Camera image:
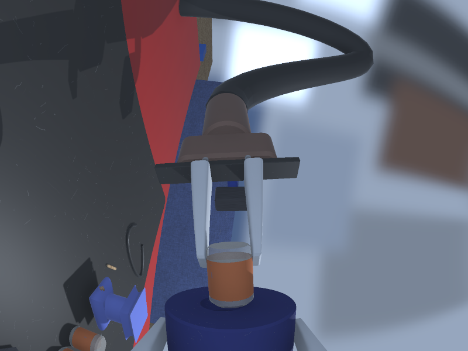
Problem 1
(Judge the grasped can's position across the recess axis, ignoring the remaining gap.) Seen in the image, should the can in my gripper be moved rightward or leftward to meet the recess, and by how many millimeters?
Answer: Leftward, 5.3 mm

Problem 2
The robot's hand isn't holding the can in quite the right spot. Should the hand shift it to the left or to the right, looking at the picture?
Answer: It should shift it to the left.

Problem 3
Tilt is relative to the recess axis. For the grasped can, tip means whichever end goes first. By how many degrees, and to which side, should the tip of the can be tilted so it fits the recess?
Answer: 3° to the left

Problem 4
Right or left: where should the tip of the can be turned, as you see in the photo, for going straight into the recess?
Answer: left

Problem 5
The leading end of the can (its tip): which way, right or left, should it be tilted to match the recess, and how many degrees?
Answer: Left, 3°

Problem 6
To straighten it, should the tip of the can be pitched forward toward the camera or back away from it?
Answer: The tip should be pitched forward toward the camera.

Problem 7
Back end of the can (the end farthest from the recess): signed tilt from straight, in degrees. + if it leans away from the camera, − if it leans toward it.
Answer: -5°

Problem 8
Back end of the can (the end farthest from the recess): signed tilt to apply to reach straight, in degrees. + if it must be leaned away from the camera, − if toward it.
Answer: 5°
